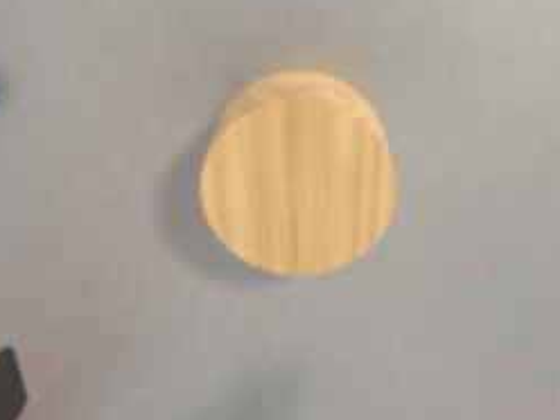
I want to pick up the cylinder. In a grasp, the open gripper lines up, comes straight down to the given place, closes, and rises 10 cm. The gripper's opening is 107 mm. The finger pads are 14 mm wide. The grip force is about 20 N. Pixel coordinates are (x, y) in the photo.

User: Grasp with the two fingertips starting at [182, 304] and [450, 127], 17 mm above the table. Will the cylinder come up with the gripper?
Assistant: Yes.
